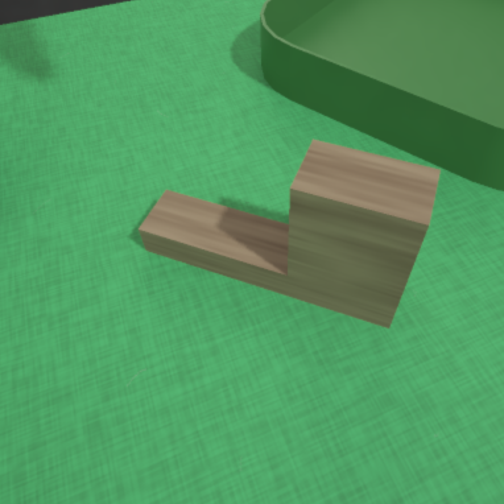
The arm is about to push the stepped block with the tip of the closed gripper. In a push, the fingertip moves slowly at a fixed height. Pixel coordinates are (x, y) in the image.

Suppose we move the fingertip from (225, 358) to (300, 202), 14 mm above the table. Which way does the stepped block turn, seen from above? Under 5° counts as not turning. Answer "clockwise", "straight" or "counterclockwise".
clockwise
